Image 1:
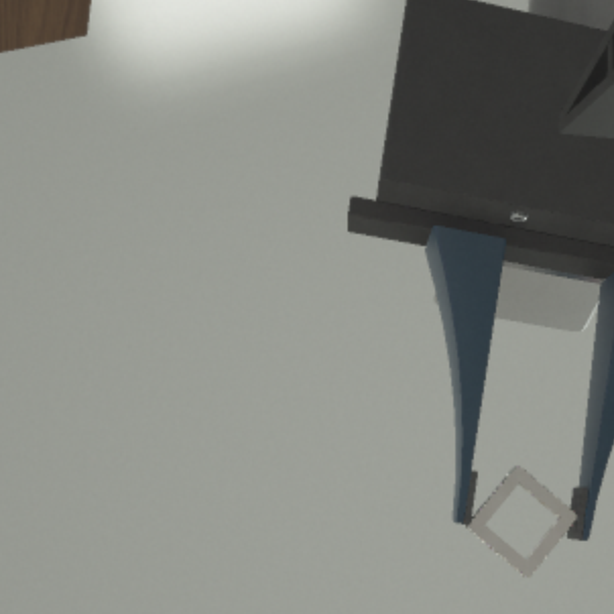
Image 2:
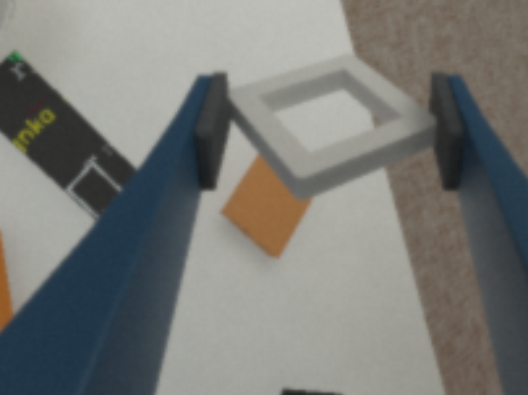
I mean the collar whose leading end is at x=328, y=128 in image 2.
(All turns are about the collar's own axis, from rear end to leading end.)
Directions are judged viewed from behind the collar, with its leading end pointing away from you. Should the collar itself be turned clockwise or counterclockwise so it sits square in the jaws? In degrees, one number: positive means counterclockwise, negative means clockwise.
-32
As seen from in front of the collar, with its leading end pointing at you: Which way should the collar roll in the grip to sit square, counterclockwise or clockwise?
counterclockwise
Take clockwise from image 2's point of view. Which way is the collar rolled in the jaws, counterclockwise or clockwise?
counterclockwise
